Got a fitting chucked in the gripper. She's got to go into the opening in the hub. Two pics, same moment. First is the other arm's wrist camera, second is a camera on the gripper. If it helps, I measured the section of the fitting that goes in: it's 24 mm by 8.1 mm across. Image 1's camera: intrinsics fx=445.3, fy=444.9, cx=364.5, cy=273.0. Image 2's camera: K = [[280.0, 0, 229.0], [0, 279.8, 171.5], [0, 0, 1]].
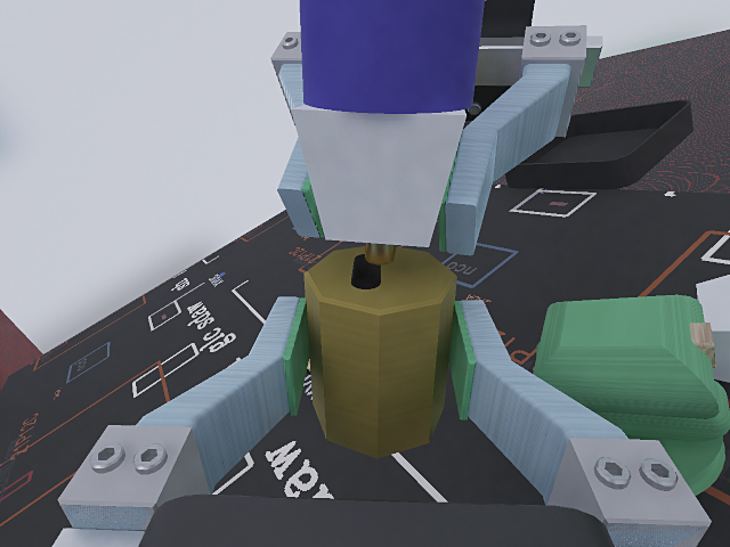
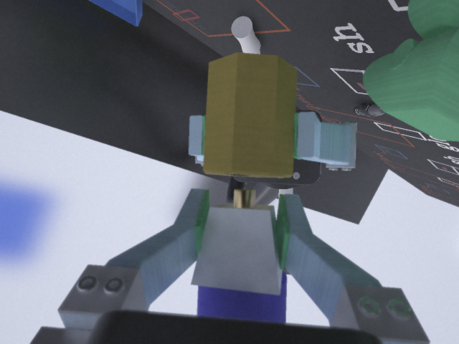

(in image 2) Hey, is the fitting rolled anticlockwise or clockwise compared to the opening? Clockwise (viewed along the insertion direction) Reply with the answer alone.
Clockwise
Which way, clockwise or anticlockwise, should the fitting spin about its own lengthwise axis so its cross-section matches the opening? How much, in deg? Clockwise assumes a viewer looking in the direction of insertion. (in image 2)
7° anticlockwise
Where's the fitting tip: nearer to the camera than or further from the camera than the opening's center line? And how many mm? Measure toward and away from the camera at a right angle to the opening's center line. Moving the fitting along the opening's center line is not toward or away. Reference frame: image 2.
1.9 mm nearer
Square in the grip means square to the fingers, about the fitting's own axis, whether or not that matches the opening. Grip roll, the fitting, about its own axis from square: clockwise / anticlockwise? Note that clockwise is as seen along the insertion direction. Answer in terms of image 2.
Anticlockwise
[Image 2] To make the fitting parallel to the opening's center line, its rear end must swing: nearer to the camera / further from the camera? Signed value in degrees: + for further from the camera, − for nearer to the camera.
0
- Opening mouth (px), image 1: [366, 270]
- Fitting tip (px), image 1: [382, 248]
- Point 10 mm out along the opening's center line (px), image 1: [366, 238]
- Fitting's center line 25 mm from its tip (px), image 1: [386, 162]
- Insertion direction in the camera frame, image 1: [0.00, 0.90, 0.44]
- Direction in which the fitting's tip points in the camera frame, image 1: [-0.02, 0.90, 0.44]
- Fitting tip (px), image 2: [245, 189]
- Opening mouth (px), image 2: [237, 175]
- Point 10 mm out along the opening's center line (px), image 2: [236, 195]
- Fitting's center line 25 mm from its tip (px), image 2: [243, 241]
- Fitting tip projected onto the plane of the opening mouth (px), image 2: [246, 175]
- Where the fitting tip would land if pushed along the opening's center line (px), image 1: [382, 269]
